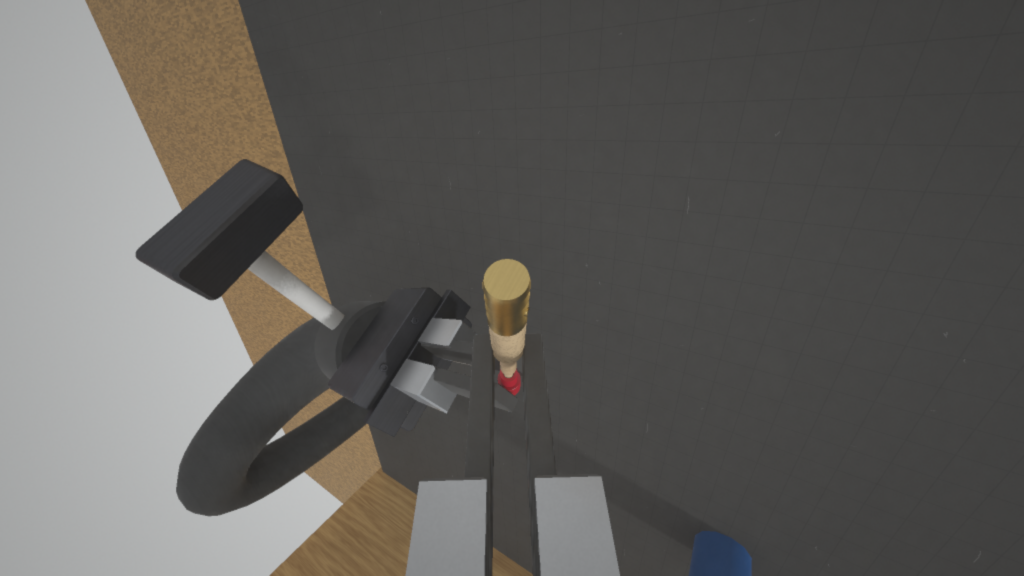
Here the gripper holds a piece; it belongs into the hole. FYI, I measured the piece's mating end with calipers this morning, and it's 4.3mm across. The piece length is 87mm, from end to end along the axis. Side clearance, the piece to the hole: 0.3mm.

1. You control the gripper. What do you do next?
It's lined up and straight, so push it straight in.
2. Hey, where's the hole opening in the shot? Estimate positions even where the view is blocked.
(508, 372)
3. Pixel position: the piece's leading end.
(508, 373)
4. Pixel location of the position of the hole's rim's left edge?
(503, 373)
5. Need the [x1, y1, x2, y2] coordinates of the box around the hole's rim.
[503, 367, 513, 378]
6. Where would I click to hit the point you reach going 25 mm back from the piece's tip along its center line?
(508, 356)
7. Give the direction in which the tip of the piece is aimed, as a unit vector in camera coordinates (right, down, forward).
[0.00, 0.46, 0.89]
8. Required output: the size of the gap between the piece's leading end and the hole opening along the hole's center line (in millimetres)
0.2
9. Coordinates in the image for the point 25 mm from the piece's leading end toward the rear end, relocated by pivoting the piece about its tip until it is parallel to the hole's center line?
(507, 355)
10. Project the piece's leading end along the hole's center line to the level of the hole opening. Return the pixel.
(508, 373)
